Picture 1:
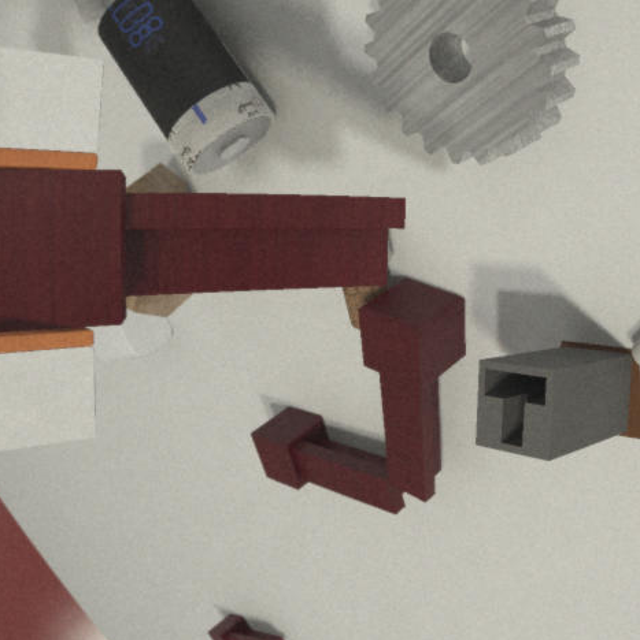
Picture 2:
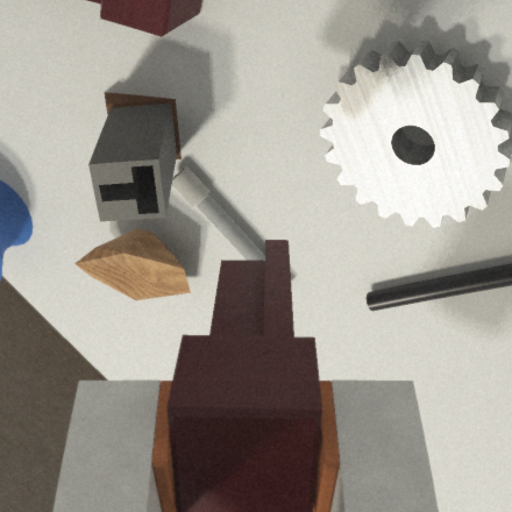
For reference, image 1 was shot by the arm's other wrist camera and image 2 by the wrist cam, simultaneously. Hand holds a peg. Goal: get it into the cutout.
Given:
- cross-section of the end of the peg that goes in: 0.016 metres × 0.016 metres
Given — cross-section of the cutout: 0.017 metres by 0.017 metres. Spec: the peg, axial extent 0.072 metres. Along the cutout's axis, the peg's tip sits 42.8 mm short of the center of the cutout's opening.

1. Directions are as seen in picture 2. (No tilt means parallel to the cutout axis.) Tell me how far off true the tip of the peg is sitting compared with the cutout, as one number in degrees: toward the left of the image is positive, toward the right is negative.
-4°

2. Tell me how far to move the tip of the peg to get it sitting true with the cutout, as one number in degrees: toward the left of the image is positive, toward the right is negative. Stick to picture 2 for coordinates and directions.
4°

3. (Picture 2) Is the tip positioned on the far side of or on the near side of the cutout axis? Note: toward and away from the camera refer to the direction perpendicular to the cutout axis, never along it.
near side

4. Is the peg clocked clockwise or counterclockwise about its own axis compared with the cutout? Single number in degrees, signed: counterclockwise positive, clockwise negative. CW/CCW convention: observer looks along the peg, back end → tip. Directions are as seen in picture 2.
-2

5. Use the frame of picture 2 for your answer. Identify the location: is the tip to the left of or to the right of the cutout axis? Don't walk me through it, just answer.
right

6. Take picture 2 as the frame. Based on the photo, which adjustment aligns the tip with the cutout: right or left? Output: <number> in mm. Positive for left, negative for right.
36.2

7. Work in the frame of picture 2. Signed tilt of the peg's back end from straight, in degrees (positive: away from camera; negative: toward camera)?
-13°

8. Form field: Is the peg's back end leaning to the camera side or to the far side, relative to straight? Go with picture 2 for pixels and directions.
The back end leans 13° to the camera side.
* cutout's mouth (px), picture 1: (513,409)
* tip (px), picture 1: (380,241)
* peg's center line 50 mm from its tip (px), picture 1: (110,244)
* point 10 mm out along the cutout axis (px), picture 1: (487,415)
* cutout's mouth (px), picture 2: (128,191)
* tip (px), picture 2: (254,269)
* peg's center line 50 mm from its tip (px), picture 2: (248,386)
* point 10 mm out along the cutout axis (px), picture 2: (123,209)
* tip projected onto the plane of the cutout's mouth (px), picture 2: (253,179)
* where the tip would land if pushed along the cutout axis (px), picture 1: (512,246)

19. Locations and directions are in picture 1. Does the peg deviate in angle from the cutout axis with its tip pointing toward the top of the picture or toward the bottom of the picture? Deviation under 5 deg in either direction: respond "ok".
ok
